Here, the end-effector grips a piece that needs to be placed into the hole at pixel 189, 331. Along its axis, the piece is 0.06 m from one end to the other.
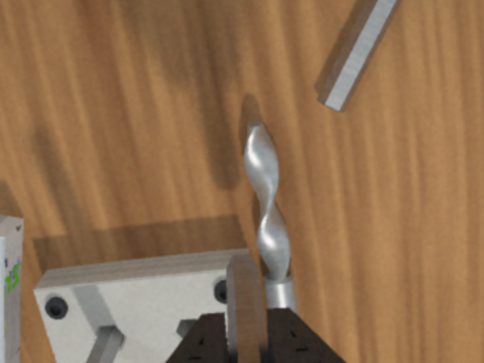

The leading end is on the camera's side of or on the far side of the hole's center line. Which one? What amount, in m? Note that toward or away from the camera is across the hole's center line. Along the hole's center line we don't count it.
camera's side, 0.0234 m

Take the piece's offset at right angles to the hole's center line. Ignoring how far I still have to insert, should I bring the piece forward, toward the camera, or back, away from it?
I should bring it back.

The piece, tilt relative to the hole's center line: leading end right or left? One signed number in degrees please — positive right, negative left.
-4.2

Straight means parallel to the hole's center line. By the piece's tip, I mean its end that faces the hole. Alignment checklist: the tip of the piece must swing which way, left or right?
right

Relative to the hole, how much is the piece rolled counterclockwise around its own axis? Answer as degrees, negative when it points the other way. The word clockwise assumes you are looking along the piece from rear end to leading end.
-2.7

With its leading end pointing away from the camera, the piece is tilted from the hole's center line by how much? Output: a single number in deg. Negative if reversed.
+1.0

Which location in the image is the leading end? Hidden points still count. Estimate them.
(241, 266)

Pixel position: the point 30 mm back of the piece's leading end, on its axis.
(247, 336)

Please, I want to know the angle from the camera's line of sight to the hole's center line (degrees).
32.2 deg

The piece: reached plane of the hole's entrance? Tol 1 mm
no

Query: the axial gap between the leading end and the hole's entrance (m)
0.0063 m

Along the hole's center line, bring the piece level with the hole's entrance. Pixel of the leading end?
(242, 254)
